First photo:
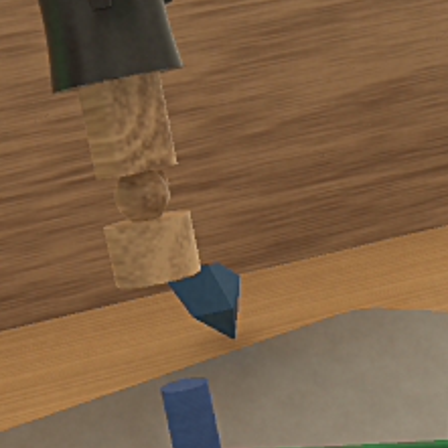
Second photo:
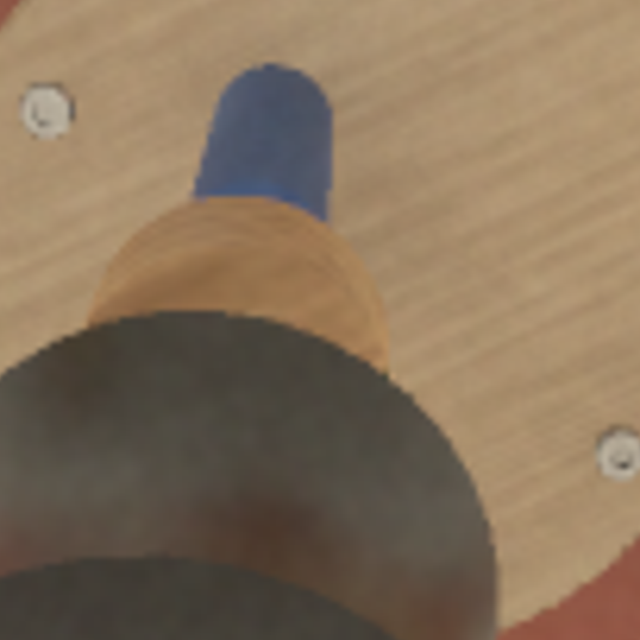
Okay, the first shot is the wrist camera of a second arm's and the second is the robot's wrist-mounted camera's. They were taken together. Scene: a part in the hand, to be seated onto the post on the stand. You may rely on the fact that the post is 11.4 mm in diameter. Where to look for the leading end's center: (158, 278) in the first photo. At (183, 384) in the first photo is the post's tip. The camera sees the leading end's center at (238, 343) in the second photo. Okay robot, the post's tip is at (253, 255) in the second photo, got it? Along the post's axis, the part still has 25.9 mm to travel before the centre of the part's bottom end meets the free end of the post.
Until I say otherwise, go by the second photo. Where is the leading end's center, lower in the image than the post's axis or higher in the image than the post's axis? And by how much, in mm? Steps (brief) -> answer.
Leading end at (238, 343), post at (253, 255)
Gap along the axis ≈ 25.9 mm
Pushed straight on, it lands at (254, 246)
Its miss has a component of 8.6 px toward the top of the picture
Scale that way ≈ 12.99 px/mm
Offset = 8.6 / 12.99 = 0.7 mm
So: 0.7 mm higher
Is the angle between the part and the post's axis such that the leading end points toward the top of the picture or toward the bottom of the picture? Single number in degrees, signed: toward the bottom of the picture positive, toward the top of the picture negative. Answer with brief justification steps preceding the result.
Leading end at (238, 343)
30 mm back along its center line: (215, 500)
If it were straight, that would be at (214, 500)
The difference has a component of 0.2 px toward the bottom of the picture
At about 17.32 px/mm, that's 0.2 / 17.32 = 0.0 mm
Its rear end leans asin(0.0 / 30) = 0° that way
So: 0
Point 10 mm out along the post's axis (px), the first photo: (175, 343)
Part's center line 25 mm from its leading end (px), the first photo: (136, 170)
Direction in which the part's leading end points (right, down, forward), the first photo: [0.20, 0.95, 0.23]
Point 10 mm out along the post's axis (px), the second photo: (247, 289)
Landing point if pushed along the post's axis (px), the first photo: (181, 384)
